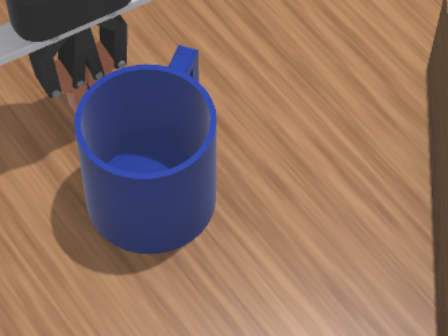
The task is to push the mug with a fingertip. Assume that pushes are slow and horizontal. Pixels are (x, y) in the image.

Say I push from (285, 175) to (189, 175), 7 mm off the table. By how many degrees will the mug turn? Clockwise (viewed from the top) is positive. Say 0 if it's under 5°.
0
